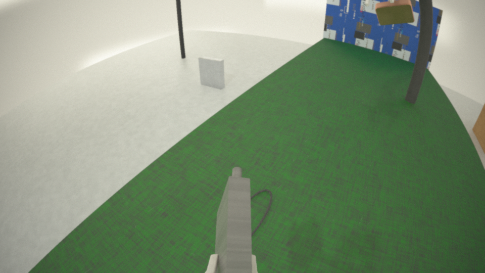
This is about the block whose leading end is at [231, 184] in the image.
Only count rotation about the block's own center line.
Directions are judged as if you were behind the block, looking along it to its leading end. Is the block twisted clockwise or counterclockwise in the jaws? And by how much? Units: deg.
13° clockwise
